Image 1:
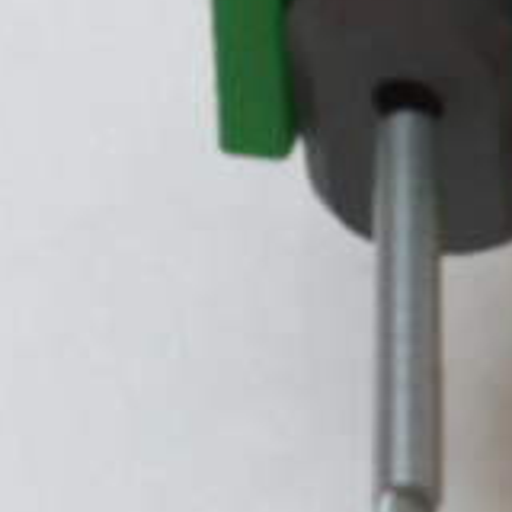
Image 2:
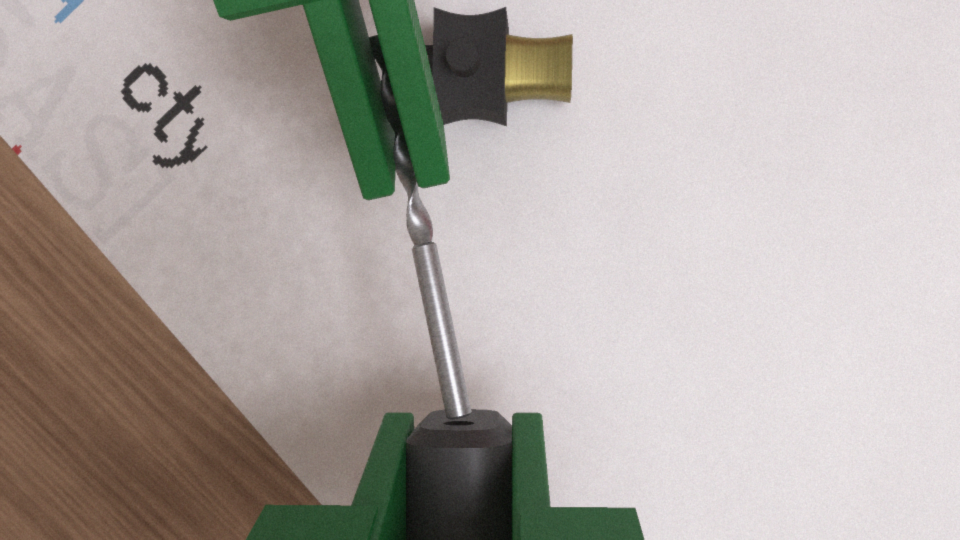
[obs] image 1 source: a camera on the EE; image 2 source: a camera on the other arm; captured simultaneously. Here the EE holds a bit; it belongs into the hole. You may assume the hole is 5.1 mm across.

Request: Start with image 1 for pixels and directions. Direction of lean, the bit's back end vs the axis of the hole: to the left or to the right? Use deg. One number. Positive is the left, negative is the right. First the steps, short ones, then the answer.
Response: Leading end at [408, 128]
20 mm back along its center line: [407, 376]
If it were straight, that would be at [342, 375]
The difference has a component of 62.9 px to the right
At about 16.22 px/mm, that's 62.9 / 16.22 = 3.9 mm
Its back end leans asin(3.9 / 20) = 11° that way, so its leading end points to the left
Answer: -11
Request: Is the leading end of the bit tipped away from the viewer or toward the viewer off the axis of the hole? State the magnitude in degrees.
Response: 3 degrees away
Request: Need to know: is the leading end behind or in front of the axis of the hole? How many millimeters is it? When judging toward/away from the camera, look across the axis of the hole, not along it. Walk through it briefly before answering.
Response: Image 1: leading end at [408, 128], hole at [407, 102]
Image 2: leading end at [459, 416], hole at [458, 423]
Let g be the gap along the axis, d the offset away from image 1's camera, and s the offset to the right in image 1
s ≈ 0.5 mm
In image 1 it looks 1.7 mm out along the axis: 0.78 g + 0.62 d = 1.7
In image 2 it looks 1.0 mm out along the axis: 0.99 g + 0.15 d + 0.05 s = 1.0
Solving: g = 0.7 mm, d = 1.9 mm
Answer: 1.9 mm behind
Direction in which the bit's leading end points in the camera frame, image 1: [-0.01, -0.75, 0.66]
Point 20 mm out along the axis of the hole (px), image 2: [458, 301]
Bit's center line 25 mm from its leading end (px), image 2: [428, 270]
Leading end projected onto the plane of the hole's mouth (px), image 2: [459, 421]
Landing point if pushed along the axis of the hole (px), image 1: [410, 119]
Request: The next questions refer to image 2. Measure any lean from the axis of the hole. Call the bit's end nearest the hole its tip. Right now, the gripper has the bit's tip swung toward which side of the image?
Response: Right
